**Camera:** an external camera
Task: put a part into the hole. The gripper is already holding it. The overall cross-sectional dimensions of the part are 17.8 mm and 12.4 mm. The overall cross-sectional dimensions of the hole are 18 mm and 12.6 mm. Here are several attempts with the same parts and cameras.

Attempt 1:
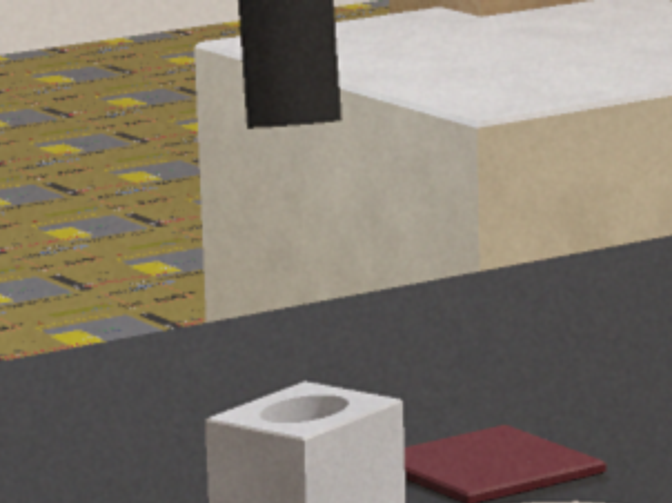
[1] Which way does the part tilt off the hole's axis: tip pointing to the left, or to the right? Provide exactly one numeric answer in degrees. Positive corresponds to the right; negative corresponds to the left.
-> 2.1

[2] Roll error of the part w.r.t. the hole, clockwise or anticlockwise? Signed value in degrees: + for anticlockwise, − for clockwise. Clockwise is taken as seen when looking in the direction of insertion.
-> -7.4
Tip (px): [294, 124]
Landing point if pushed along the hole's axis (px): [304, 408]
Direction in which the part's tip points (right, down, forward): [0.07, 0.99, 0.14]

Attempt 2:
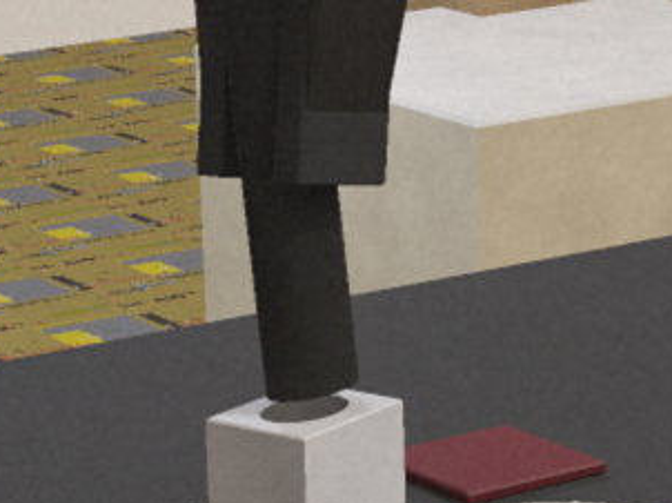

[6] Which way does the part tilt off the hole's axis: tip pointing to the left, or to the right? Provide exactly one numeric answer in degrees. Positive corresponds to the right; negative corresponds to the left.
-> 4.4

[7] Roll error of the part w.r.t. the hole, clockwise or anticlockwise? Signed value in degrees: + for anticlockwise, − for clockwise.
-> -8.8
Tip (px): [313, 388]
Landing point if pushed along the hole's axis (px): [313, 402]
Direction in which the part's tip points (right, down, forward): [0.12, 0.95, 0.29]

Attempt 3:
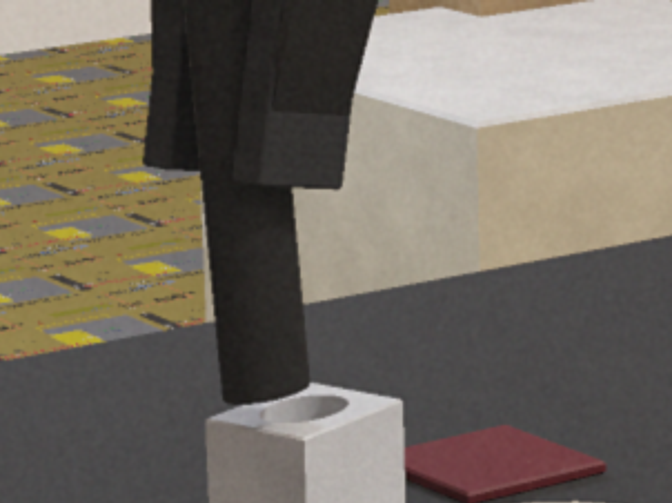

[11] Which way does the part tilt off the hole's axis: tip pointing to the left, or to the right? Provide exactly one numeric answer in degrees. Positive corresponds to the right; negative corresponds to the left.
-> 3.2

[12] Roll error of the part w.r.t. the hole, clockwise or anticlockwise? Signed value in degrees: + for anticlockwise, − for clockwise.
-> 3.2
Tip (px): [266, 391]
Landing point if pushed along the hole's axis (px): [267, 421]
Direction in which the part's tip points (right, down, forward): [0.10, 0.96, 0.27]

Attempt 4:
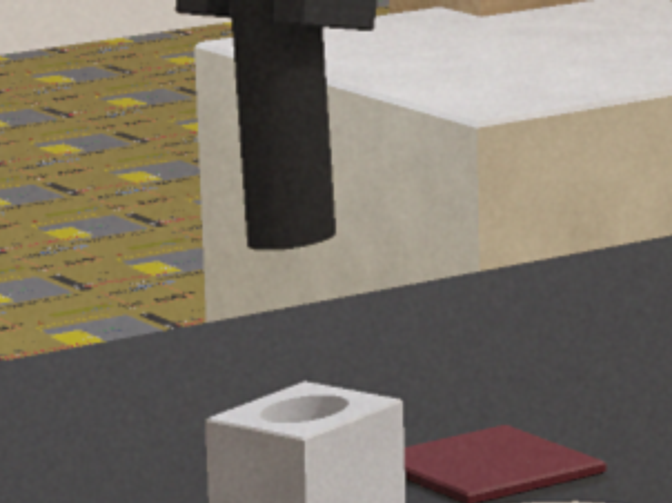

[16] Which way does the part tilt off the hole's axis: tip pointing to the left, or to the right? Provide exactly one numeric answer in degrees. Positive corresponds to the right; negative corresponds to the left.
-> 1.8

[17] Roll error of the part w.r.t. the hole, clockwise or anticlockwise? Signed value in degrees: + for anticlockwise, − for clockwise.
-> 1.8
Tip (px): [291, 239]
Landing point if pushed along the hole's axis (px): [297, 411]
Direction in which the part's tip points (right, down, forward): [0.07, 0.96, 0.29]

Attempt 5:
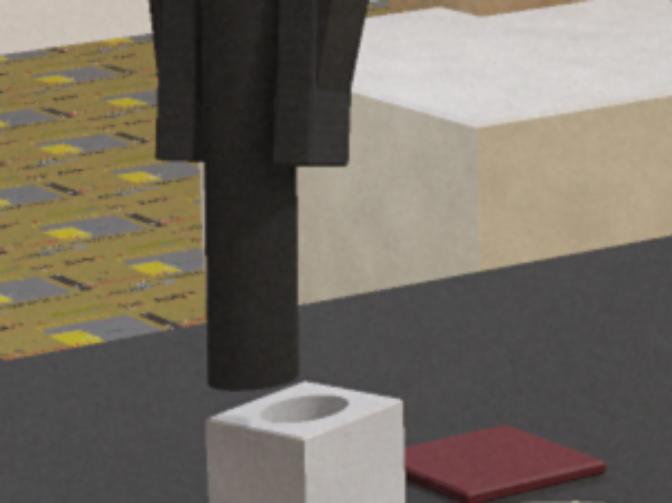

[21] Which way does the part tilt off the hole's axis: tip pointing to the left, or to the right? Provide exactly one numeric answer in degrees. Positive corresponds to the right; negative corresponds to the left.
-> -1.4

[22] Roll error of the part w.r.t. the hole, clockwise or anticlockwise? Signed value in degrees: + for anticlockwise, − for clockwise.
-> -1.0
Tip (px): [253, 378]
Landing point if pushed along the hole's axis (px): [255, 430]
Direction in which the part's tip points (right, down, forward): [0.02, 0.96, 0.29]

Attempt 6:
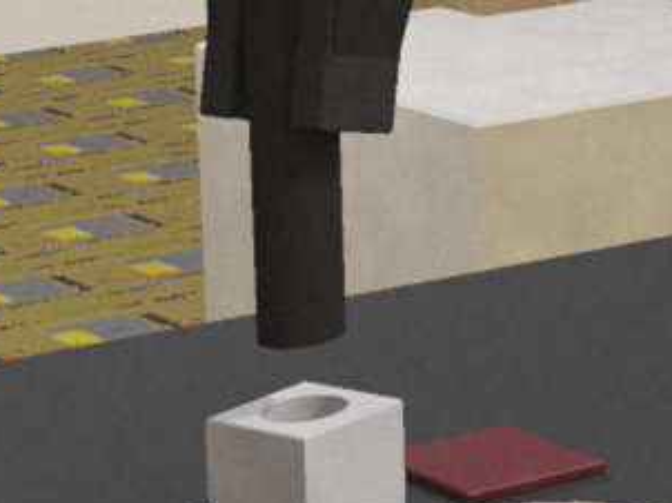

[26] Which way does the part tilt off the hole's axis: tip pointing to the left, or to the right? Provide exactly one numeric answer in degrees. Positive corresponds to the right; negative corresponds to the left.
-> 0.0

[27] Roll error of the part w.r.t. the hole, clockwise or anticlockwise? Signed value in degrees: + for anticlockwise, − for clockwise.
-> 0.0
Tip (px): [301, 335]
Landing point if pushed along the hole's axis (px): [304, 408]
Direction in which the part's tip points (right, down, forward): [0.04, 0.95, 0.31]

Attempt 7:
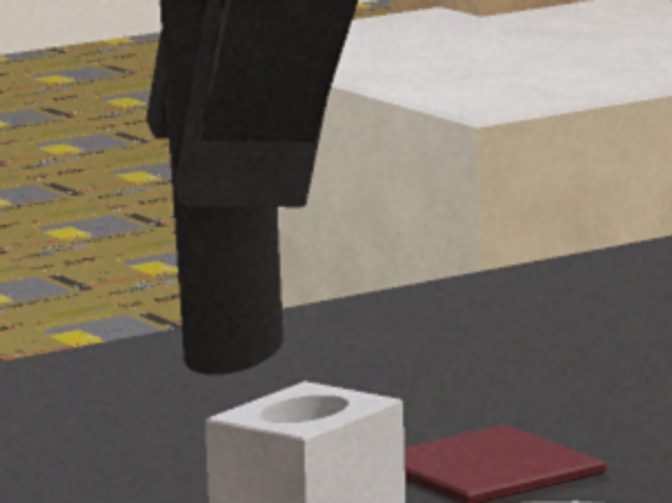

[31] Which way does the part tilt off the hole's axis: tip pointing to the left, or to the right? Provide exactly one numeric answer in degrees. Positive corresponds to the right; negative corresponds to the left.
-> 0.6

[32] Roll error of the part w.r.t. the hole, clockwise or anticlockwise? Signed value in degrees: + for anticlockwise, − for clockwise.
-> -16.0
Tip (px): [233, 347]
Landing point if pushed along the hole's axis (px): [237, 432]
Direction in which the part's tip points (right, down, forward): [0.05, 0.78, 0.63]

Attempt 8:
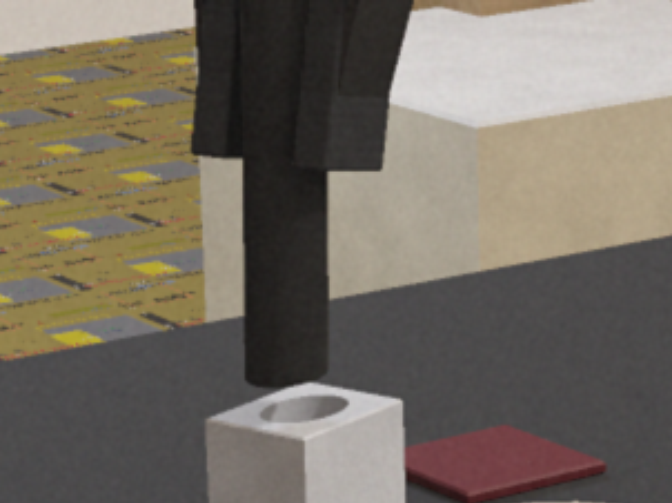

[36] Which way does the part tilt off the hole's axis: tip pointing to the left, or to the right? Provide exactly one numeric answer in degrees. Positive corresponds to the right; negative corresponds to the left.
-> -1.6

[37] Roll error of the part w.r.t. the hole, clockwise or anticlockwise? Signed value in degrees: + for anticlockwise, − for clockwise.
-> 9.5
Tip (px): [286, 373]
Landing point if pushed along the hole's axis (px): [288, 415]
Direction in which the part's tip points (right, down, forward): [0.01, 0.94, 0.34]
